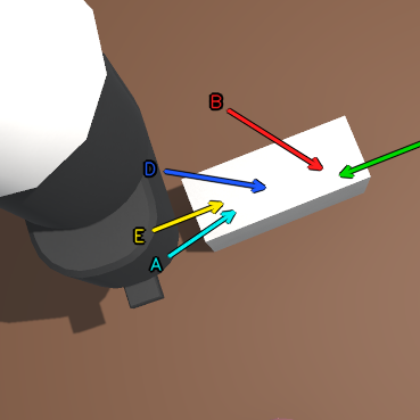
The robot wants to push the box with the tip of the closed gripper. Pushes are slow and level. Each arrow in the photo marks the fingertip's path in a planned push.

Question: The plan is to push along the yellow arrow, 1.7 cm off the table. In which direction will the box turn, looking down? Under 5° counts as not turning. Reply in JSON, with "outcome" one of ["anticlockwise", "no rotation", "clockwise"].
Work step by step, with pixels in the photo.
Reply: The push goes from [153, 230] to [220, 204].
In the photo, it goes mostly right.
The center of mass is at [277, 186].
The push's line passes through the center of mass.
Pushing right, through the center of mass, slides it with almost no turn.
Answer: {"outcome": "no rotation"}
